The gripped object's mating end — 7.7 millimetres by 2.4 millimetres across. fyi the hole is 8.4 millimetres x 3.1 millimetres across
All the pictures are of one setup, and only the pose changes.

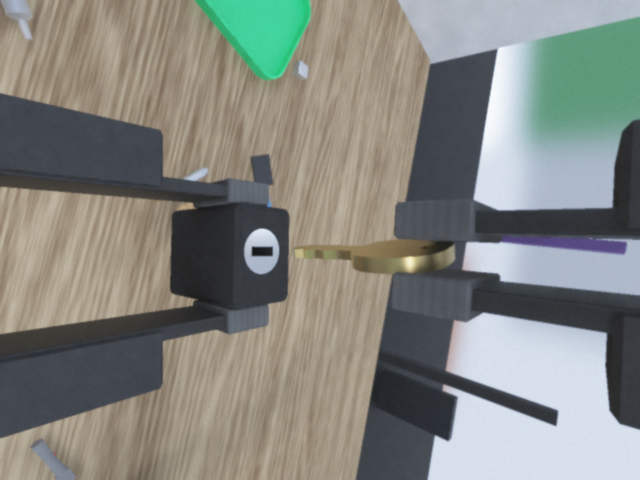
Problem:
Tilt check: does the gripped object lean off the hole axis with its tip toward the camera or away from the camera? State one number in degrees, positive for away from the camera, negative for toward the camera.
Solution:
-1

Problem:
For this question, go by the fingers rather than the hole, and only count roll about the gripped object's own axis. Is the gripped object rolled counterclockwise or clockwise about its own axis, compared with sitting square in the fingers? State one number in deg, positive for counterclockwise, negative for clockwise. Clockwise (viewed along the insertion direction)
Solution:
+12

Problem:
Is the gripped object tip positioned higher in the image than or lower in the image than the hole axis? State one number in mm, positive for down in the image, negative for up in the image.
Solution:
0

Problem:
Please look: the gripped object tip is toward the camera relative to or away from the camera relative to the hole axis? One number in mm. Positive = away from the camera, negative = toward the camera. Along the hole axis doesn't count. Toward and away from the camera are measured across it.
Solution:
+4

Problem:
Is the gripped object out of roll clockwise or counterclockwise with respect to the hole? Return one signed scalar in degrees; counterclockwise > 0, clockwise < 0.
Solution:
+12

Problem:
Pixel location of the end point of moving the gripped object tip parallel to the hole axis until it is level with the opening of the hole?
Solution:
[271, 250]

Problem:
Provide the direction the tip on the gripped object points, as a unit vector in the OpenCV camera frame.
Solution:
[-0.78, 0.00, 0.62]

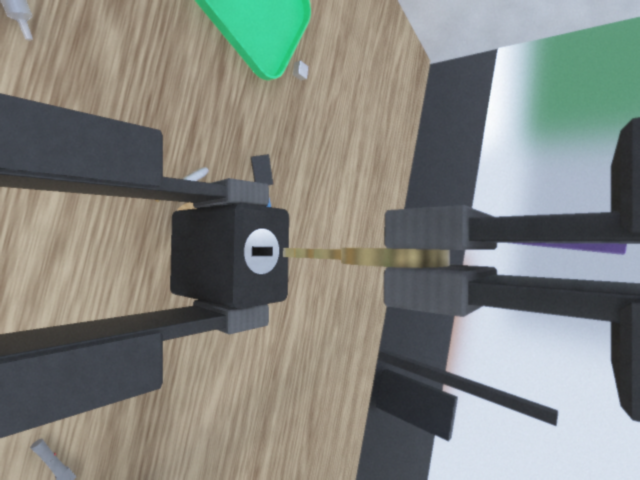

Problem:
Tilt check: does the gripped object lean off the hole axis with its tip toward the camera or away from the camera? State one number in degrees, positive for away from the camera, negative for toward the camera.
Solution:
0

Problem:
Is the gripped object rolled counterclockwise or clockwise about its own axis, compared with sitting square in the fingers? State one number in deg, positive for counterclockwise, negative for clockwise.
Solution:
0

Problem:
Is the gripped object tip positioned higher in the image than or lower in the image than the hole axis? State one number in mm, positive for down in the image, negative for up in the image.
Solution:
0

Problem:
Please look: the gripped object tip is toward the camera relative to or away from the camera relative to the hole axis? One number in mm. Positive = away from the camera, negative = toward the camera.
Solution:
0

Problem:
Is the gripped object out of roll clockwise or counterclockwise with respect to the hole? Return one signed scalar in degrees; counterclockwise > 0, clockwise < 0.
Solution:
0

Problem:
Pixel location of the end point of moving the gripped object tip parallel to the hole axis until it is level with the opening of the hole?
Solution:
[262, 251]

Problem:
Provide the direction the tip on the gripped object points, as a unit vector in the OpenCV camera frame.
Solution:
[-0.77, 0.00, 0.63]

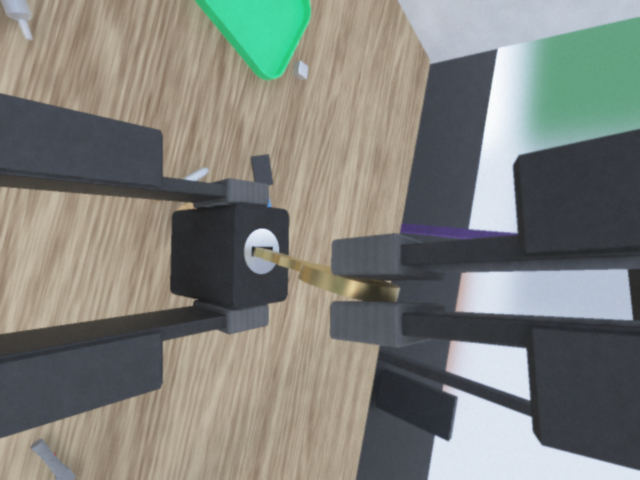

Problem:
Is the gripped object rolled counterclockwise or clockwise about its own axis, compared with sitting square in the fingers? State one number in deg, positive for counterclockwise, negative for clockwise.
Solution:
0

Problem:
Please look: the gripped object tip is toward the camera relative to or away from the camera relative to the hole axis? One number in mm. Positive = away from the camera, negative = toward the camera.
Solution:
-3

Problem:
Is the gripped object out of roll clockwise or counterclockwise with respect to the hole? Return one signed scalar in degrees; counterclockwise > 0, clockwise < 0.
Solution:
-7

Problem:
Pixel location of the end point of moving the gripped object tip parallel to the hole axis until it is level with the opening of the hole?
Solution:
[254, 251]

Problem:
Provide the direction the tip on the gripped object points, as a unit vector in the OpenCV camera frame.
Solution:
[-0.75, -0.19, 0.63]
